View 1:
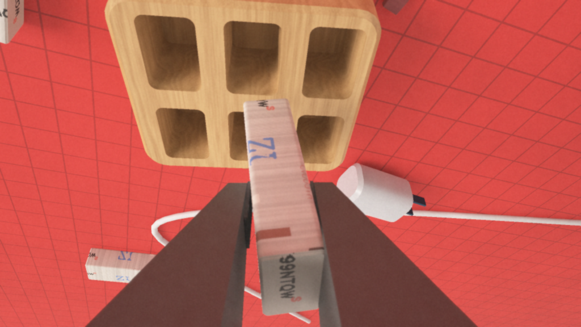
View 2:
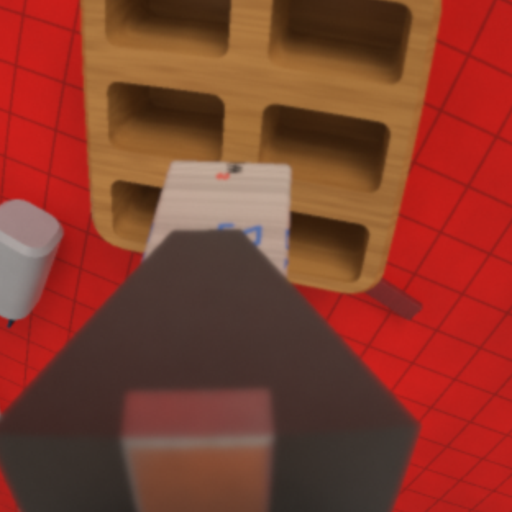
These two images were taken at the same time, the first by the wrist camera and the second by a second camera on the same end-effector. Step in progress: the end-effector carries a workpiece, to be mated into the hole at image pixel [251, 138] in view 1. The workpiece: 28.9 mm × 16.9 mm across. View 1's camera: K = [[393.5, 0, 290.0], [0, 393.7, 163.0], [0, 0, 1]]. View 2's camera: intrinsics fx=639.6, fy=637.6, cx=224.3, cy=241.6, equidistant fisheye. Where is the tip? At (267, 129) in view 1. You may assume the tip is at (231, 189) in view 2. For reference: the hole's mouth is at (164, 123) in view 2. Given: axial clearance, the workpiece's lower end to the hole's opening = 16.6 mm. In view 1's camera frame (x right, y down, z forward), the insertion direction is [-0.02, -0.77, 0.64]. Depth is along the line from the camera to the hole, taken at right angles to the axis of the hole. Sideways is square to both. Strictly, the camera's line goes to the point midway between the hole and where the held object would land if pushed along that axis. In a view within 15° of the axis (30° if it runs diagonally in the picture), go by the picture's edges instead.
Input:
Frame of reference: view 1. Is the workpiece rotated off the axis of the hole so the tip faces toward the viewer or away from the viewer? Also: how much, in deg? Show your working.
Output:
Tip at (267, 129)
50 mm back along its center line: (283, 230)
If it were straight, that would be at (264, 244)
The difference has a component of 12.4 px toward the viewer
At about 1.61 px/mm, that's 12.4 / 1.61 = 7.7 mm
Its back end leans asin(7.7 / 50) = 9° that way, so its tip points away from the viewer
=> 9° away
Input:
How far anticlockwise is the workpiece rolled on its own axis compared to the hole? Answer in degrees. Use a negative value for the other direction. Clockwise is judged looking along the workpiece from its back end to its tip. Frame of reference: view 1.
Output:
4
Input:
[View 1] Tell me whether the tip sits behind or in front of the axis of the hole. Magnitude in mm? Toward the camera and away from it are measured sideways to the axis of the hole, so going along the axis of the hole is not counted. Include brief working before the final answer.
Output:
View 1: tip at (267, 129), hole at (251, 138)
View 2: tip at (231, 189), hole at (164, 123)
Let g be the gap along the axis, d the offset away from view 1's camera, and s the offset to the right in view 1
s ≈ 6.5 mm
In view 1 it looks -3.7 mm out along the axis: 0.73 g + 0.68 d - 0.02 s = -3.7
In view 2 it looks 22.7 mm across the axis (right is positive): -0.83 d + 0.56 s = 22.7
Solving: g = 16.5 mm, d = -23.0 mm
=> 23.0 mm in front
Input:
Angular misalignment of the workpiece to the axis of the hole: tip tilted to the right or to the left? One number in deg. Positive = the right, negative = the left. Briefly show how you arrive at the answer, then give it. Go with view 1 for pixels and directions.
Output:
Tip at (267, 129)
50 mm back along its center line: (283, 230)
If it were straight, that would be at (264, 244)
The difference has a component of 17.6 px to the right
At about 3.26 px/mm, that's 17.6 / 3.26 = 5.4 mm
Its back end leans asin(5.4 / 50) = 6° that way, so its tip points to the left
=> -6
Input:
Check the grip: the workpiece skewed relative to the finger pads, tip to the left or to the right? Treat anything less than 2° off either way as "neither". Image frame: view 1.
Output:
left
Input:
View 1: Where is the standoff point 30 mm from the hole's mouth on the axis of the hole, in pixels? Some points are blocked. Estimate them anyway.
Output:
(248, 191)
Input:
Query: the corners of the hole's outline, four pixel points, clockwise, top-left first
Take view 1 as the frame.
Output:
(227, 111), (276, 113), (272, 161), (229, 160)
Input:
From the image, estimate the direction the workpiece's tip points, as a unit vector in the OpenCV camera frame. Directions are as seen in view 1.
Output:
[-0.14, -0.67, 0.73]
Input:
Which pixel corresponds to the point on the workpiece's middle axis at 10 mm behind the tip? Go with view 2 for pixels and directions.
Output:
(227, 214)
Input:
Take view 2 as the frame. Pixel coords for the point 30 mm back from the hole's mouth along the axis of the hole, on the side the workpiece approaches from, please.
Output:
(121, 175)
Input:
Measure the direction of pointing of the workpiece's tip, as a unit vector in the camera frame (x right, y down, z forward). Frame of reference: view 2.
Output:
[0.10, -0.66, 0.74]
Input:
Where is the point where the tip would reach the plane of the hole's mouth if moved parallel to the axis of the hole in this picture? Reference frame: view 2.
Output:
(246, 158)
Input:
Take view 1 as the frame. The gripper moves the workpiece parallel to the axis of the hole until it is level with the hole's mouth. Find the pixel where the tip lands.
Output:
(267, 101)
